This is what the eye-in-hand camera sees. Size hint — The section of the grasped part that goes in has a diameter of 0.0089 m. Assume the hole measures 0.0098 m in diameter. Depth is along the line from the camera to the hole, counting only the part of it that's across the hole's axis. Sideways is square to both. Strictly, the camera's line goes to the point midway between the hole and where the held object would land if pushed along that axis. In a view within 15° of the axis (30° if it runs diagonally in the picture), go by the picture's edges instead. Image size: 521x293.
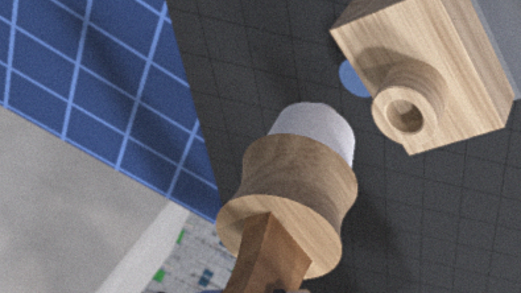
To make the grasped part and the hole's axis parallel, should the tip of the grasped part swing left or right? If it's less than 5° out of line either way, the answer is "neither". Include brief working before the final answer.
Tip at (322, 117)
50 mm back along its center line: (270, 267)
If it were straight, that would be at (230, 256)
The difference has a component of 40.8 px right
At about 5.45 px/mm, that's 40.8 / 5.45 = 7.5 mm
Its rear end leans asin(7.5 / 50) = 9° that way, so its tip points left
Answer: right

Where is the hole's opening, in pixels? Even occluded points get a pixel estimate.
(403, 117)

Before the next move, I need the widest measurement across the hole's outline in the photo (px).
39 px

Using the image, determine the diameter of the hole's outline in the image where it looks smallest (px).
30 px

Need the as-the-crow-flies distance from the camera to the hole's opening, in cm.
18.1 cm

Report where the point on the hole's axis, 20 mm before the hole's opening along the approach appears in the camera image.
(380, 163)

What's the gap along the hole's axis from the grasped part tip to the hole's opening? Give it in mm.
10.2 mm

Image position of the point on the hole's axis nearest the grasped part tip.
(392, 139)

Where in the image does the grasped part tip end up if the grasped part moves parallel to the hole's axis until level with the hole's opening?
(336, 95)

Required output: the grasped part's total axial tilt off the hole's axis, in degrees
9°
